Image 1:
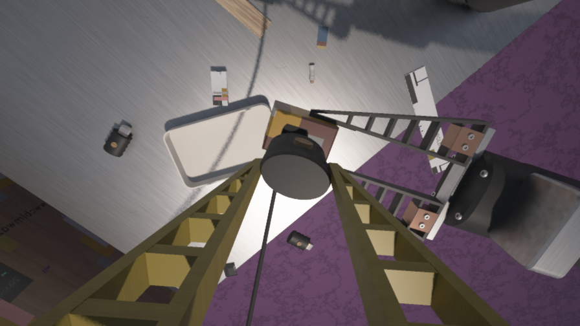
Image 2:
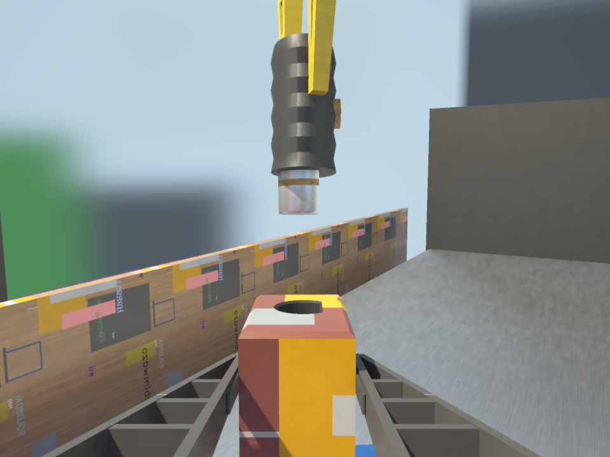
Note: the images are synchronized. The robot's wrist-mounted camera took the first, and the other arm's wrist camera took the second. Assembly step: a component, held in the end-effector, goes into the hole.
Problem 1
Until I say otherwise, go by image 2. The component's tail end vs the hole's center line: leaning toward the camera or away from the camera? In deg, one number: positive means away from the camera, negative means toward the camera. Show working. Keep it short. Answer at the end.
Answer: If it were straight, the component would be seen about 87° from end-on
It's seen about 92° from end-on
Its tail end leans 92 - 87 = 5° away from the camera, so its leading end points toward the camera
So: 5

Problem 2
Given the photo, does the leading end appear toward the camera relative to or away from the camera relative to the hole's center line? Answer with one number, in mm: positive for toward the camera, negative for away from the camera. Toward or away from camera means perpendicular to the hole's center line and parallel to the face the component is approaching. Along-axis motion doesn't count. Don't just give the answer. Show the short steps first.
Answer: Image 2: leading end at (303, 214), hole at (303, 306)
Image 1: leading end at (297, 146), hole at (294, 134)
Let g be the gap along the axis, d the offset away from image 2's camera, and s the offset to the right in image 2
s ≈ 0.0 mm
In image 2 it looks 27.7 mm out along the axis: 0.97 g + 0.24 d = 27.7
In image 1 it looks 0.1 mm across the axis (right is positive): -0.86 d + 0.51 s = 0.1
Solving: g = 28.6 mm, d = -0.1 mm
So: 0.1
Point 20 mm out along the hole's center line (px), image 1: (296, 142)
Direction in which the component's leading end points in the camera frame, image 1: [0.04, -0.31, 0.95]
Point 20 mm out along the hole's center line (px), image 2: (303, 241)
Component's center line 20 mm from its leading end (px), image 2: (303, 147)
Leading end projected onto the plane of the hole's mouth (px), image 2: (303, 306)
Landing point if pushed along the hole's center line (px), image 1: (294, 134)
